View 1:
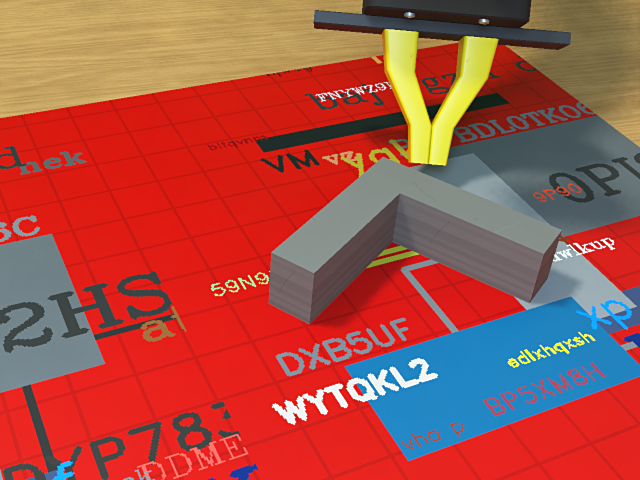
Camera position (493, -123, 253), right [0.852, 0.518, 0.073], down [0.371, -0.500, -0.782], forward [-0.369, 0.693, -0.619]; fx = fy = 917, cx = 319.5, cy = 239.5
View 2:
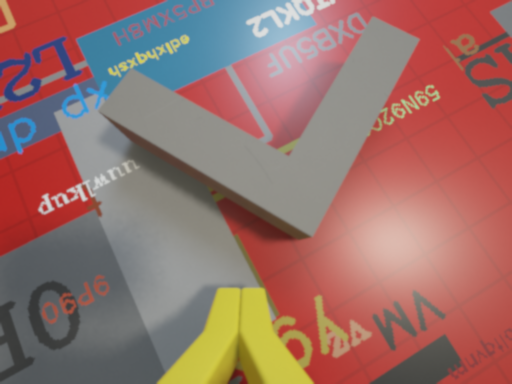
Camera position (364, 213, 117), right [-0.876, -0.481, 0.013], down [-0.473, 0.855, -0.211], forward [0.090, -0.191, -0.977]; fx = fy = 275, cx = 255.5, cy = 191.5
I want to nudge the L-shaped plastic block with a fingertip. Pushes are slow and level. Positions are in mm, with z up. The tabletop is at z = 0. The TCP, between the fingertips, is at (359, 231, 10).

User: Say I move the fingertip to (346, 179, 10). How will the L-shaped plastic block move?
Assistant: It slides, and turns counterclockwise by about 25° (seen from above).
